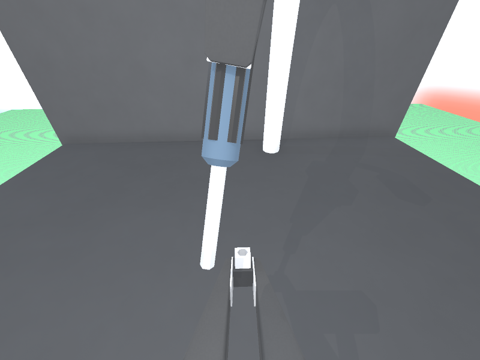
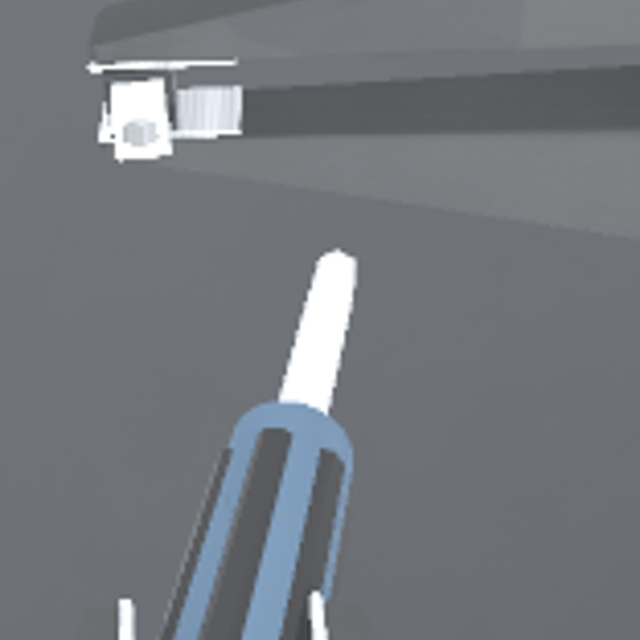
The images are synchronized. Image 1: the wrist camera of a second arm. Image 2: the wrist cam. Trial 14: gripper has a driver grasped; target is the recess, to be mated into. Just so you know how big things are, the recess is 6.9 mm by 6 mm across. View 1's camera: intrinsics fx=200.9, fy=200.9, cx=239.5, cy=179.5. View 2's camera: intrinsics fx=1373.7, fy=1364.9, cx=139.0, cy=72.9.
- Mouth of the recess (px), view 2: (140, 132)
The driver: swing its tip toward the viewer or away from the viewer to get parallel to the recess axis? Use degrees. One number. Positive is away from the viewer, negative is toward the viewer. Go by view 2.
-9
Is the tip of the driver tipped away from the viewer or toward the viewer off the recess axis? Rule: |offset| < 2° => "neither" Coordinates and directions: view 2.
Away
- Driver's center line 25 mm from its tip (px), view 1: (213, 214)
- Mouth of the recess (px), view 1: (242, 252)
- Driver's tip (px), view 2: (337, 267)
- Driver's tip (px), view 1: (207, 266)
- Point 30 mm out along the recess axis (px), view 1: (242, 211)
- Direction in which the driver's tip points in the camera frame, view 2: [0.25, -0.35, 0.91]
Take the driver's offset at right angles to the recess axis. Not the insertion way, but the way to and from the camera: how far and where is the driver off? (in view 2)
17.2 mm too far from the camera
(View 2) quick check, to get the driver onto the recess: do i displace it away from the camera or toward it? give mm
toward the camera, 17.2 mm
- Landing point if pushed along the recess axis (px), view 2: (324, 199)
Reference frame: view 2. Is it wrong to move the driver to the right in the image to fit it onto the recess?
Yes
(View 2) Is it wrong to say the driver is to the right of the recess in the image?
No
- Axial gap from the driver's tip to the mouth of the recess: 19.6 mm
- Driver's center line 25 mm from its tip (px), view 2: (317, 349)
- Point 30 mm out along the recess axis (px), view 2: (139, 234)
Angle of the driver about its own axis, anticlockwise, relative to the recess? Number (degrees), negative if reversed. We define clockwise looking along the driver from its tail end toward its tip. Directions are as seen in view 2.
-4
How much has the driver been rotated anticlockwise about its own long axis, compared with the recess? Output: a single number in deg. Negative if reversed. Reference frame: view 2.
-4
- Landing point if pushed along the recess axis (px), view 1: (209, 295)
